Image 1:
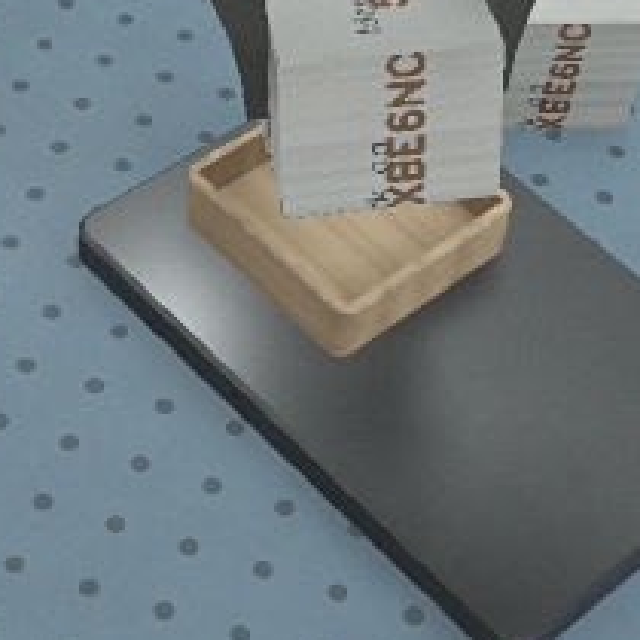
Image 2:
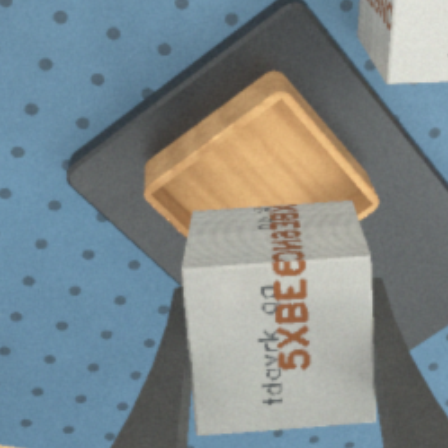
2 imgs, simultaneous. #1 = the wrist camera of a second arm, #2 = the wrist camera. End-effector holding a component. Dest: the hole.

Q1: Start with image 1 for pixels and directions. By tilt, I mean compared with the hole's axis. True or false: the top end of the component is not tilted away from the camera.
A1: False
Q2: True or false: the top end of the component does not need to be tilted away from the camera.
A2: True
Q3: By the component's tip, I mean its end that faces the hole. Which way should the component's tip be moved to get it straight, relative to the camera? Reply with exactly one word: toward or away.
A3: away
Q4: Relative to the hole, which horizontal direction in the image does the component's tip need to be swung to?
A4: Left
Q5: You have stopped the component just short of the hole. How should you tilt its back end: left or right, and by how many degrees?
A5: Right, 9°
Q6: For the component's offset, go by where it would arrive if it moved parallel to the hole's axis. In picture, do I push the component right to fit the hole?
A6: No
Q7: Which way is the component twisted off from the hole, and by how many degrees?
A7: Clockwise, 35°
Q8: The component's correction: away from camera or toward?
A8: Away from the camera.
